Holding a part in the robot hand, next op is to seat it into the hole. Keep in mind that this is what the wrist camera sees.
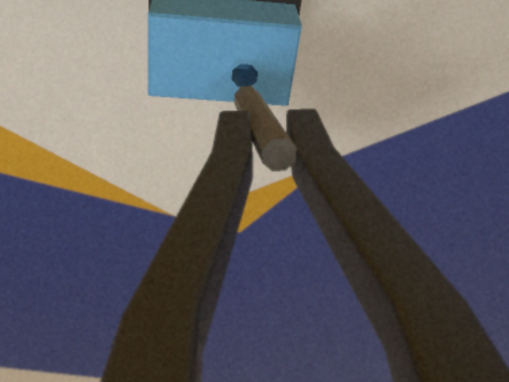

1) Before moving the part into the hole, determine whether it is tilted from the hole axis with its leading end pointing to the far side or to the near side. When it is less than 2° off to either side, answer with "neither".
far side

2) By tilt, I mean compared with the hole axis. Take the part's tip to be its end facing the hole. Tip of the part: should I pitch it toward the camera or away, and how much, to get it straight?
Toward, 13°

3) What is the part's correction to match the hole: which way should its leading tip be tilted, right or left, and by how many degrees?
Right, 8 degrees

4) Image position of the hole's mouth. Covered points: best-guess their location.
[244, 76]

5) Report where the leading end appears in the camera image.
[246, 98]

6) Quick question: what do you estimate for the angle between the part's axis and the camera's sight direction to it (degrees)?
18

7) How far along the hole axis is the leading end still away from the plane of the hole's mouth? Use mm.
19.8 mm

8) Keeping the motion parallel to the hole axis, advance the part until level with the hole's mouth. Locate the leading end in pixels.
[244, 74]

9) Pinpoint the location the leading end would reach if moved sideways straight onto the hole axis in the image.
[246, 100]
